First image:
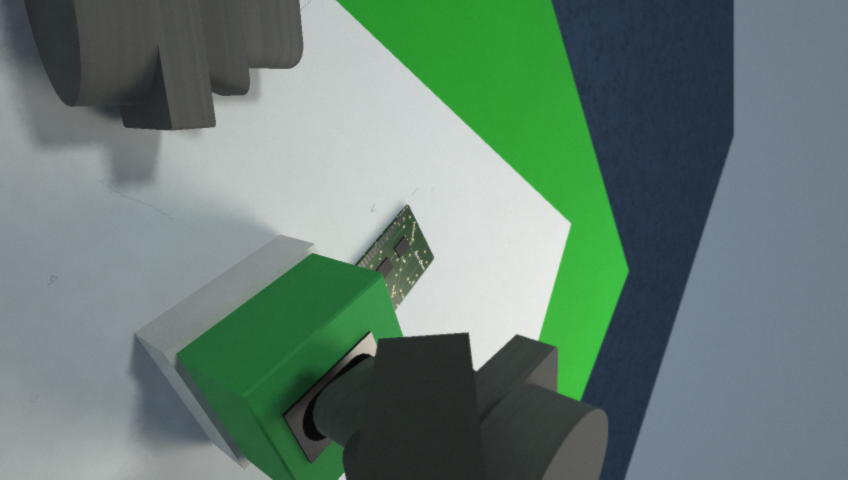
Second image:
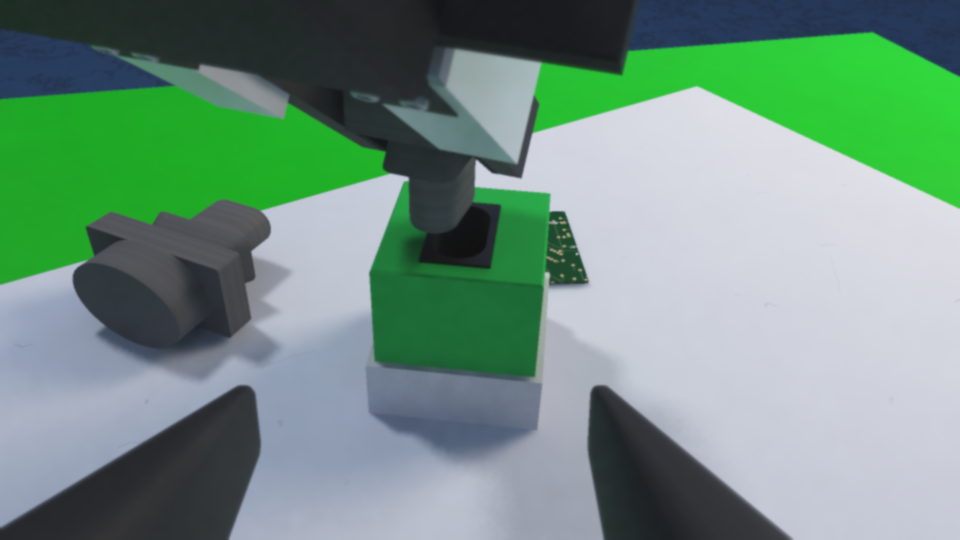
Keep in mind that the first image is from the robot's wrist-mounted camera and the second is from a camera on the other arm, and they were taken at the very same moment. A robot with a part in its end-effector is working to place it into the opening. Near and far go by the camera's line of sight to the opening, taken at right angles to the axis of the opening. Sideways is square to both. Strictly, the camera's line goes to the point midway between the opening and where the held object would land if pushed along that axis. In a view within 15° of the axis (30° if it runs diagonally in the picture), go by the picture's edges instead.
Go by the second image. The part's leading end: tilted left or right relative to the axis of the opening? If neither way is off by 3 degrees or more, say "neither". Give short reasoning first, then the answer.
Leading end at (442, 209)
10 mm back along its center line: (442, 180)
If it were straight, that would be at (442, 180)
The difference has a component of 0.0 px left
At about 3.5 px/mm, that's 0.0 / 3.5 = 0.0 mm
Its rear end leans asin(0.0 / 10) = 0° that way
So: neither
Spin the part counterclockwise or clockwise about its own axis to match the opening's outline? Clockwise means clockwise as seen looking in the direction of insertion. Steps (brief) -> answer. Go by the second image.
Across its leading end, its midline runs from (421, 205) to (464, 214)
Matched to the opening, that would run from (420, 207) to (465, 211)
So it's rolled about 13° clockwise
So: Counterclockwise
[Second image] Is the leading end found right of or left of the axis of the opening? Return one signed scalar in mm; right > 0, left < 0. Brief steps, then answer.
Leading end at (442, 209), opening at (462, 230)
Gap along the axis ≈ 7.0 mm
Pushed straight in, it lands at (442, 229)
Its miss has a component of 19.5 px left
Scale that way ≈ 3.35 px/mm
Offset = 19.5 / 3.35 = 5.8 mm
So: -5.8
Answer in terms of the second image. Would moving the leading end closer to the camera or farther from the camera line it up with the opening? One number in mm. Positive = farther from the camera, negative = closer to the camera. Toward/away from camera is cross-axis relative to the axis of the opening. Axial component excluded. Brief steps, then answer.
The second image: leading end at (442, 209), opening at (462, 230)
The first image: leading end at (351, 391), opening at (342, 395)
Let g be the gap along the axis, d the offset away from the second image's camera, and s the offset to the right in the second image
s ≈ -5.8 mm
In the second image it looks 5.9 mm out along the axis: 0.84 g + 0.55 d + 0.01 s = 5.9
In the first image it looks -1.9 mm across the axis (down is positive): -0.96 d + 0.29 s = -1.9
Solving: g = 6.9 mm, d = 0.2 mm
So: -0.2
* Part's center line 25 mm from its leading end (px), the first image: (421, 428)
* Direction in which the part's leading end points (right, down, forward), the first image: [-0.78, -0.16, 0.61]
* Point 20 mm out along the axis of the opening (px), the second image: (463, 171)
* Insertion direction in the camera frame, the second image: [-0.03, 0.81, 0.59]
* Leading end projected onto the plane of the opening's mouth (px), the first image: (334, 383)
